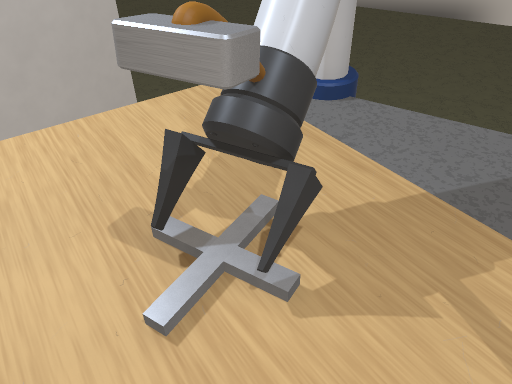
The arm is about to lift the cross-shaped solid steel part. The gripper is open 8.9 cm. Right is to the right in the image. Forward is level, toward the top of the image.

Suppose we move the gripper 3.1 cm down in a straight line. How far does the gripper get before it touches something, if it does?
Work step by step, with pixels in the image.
Path of the gripper's tip: (206, 249) to (209, 277)
Height above the table: 2.3 cm to -0.7 cm
After 0.9 cm, a finger hits the cross-shaped solid steel part at (262, 278).
Answer: About 0.9 cm
